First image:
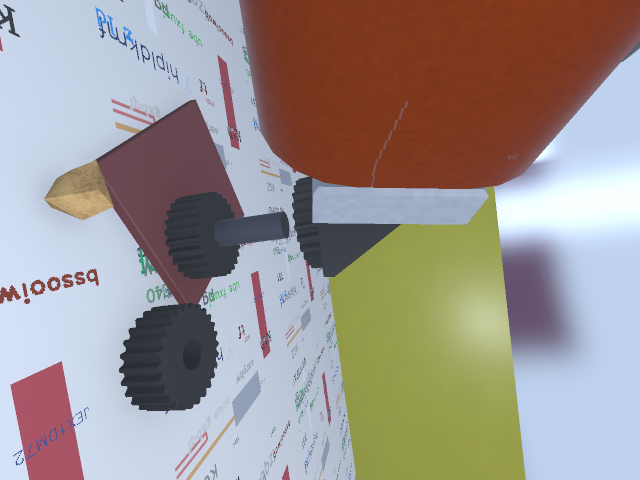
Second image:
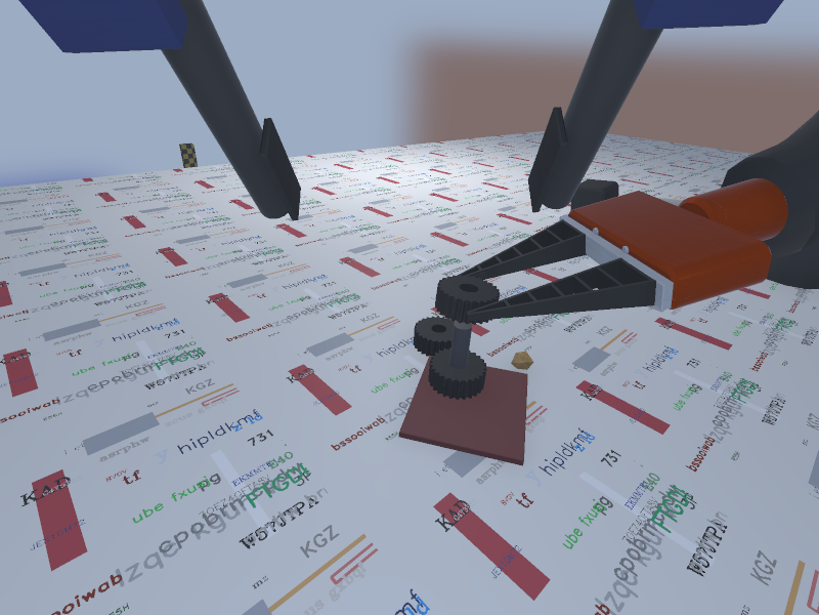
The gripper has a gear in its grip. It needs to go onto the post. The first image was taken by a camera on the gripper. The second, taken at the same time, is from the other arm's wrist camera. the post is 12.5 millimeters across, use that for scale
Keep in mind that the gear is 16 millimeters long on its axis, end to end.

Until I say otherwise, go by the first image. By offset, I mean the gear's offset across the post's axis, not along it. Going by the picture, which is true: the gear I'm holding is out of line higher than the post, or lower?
lower

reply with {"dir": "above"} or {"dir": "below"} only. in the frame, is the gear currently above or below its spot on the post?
{"dir": "below"}

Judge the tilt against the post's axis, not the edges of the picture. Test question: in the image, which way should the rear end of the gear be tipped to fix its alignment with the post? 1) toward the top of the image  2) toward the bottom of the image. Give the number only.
2

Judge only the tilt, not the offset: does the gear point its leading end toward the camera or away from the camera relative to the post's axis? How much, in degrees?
away, 3°

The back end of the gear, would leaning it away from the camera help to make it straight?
Yes
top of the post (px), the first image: (285, 224)
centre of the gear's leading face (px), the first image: (308, 223)
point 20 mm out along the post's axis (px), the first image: (327, 218)
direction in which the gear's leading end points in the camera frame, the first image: [-0.96, 0.15, 0.25]
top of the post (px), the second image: (463, 324)
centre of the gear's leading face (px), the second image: (465, 309)
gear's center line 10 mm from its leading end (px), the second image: (467, 295)
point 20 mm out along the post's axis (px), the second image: (466, 298)
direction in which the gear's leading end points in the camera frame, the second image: [-0.10, 0.88, 0.47]
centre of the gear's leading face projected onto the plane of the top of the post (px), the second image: (463, 323)
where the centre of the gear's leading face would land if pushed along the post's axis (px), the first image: (284, 226)
